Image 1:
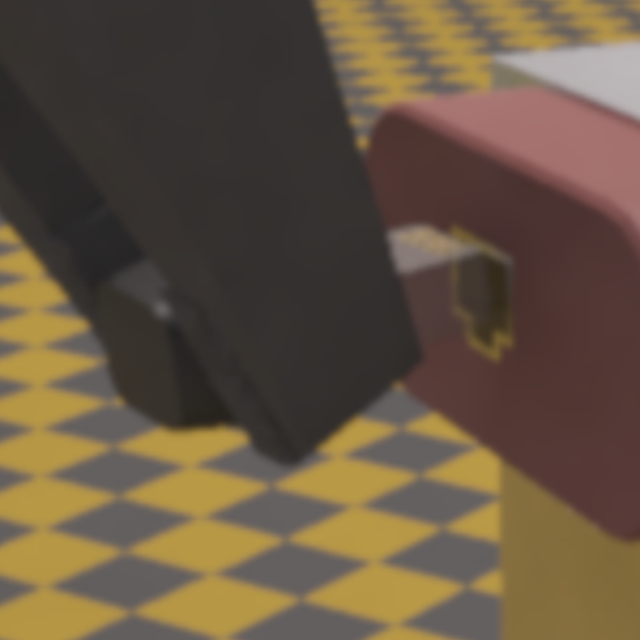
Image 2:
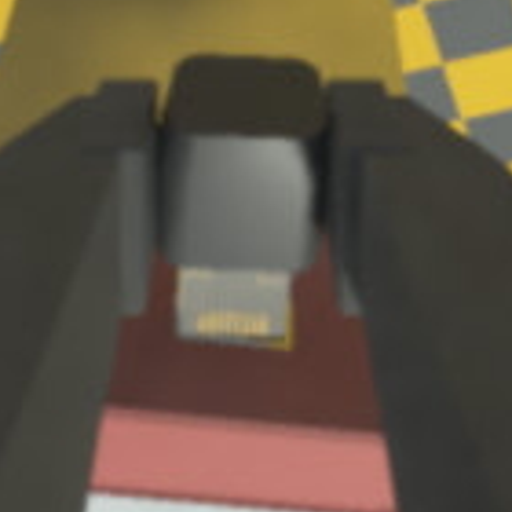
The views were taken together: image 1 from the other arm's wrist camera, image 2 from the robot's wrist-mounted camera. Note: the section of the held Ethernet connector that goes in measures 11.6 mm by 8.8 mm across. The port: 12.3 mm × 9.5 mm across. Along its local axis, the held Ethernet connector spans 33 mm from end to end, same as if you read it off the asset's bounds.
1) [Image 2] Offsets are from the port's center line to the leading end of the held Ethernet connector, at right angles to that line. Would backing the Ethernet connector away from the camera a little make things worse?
No
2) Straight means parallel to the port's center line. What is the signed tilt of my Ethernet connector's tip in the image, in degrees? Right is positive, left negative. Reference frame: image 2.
8°
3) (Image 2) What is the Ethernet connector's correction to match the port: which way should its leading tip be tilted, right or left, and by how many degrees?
Left, 8 degrees
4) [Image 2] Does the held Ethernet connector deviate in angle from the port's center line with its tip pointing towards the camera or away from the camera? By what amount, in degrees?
towards, 3°
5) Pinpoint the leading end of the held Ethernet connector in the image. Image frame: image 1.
[456, 270]
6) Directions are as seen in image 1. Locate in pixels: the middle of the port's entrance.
[482, 286]
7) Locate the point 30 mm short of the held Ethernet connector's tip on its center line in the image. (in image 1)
[171, 347]
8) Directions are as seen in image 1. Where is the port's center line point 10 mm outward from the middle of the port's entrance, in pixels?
[386, 299]
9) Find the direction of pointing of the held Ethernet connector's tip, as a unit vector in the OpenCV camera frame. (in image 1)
[0.82, -0.32, 0.47]
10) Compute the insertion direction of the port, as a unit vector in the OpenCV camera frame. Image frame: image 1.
[0.89, -0.20, 0.41]
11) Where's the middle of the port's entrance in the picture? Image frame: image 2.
[234, 308]
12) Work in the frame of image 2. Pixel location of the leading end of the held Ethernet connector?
[232, 310]
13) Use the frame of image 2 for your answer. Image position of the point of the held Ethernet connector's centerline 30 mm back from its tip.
[245, 119]
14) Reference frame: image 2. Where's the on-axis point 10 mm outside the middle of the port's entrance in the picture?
[248, 259]
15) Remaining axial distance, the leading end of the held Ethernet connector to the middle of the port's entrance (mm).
3.0 mm
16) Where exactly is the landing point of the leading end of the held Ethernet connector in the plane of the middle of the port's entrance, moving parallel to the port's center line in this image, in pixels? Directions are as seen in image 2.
[228, 324]
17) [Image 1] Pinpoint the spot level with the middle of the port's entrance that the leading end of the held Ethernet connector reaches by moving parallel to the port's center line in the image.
[484, 266]
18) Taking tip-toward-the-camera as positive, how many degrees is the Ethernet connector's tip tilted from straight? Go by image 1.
-5 degrees
